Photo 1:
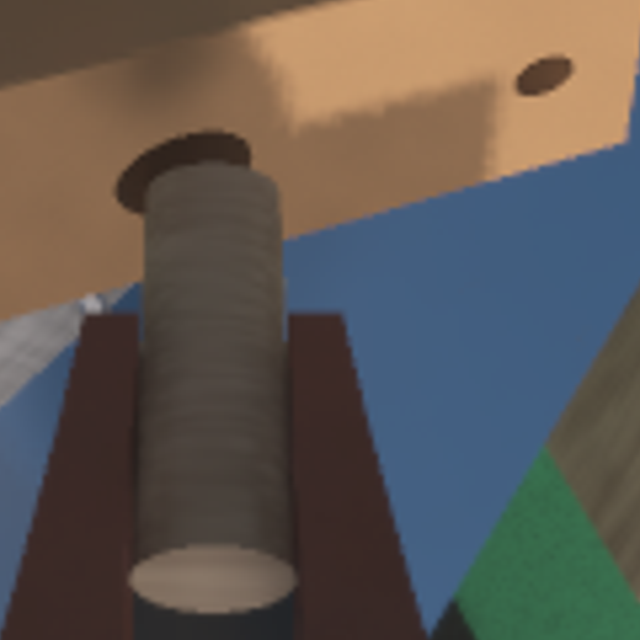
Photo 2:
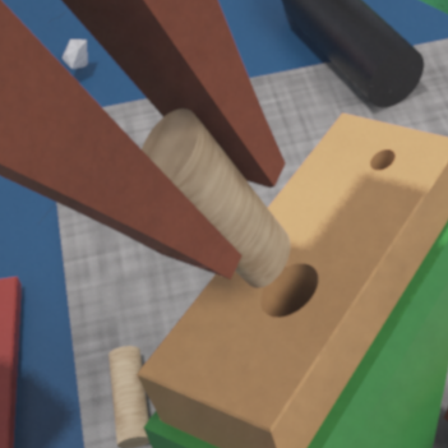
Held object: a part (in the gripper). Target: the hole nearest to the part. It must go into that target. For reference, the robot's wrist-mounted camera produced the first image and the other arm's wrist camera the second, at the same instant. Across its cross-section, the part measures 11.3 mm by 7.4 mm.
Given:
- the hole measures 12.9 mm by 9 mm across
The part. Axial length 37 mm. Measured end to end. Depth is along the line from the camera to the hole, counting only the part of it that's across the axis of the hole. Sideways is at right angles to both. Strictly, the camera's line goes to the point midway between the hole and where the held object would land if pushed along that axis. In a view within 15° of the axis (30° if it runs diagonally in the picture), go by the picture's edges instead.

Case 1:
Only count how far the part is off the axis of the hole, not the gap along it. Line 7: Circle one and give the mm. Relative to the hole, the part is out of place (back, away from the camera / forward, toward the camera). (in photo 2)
Back, away from the camera, 2.2 mm

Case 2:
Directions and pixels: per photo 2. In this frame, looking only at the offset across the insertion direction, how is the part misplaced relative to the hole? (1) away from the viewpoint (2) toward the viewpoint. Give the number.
1

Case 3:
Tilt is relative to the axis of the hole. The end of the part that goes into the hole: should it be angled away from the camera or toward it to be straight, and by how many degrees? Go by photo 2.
Toward the camera, 17°

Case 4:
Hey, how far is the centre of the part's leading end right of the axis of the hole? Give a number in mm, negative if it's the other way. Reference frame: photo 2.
-2.4

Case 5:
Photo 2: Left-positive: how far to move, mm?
-2.4 mm

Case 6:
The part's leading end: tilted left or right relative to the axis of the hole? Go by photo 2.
Right

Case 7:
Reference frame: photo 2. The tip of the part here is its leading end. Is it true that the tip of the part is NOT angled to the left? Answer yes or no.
yes

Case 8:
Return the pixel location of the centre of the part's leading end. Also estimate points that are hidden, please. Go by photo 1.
[213, 195]

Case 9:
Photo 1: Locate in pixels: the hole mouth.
[184, 174]

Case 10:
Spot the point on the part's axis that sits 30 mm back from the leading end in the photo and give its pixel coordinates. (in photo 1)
[213, 494]

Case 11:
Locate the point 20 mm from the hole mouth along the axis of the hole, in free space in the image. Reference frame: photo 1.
[274, 332]

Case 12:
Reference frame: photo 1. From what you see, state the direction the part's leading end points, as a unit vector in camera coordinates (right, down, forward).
[0.00, -0.57, 0.82]

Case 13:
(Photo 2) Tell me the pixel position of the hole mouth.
[289, 289]

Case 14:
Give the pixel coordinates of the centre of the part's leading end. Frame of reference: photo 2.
[267, 257]

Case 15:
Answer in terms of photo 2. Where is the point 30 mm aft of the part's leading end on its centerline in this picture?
[191, 173]

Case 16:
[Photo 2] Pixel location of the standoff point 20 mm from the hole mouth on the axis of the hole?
[268, 204]

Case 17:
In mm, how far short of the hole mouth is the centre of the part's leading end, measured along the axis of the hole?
6.8 mm

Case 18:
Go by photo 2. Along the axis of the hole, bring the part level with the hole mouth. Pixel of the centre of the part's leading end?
[274, 284]

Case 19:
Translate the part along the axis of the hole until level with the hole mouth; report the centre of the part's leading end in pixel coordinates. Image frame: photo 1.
[184, 145]

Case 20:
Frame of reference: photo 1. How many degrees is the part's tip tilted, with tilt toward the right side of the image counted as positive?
21°

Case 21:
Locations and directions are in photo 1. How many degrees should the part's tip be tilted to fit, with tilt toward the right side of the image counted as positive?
-21°
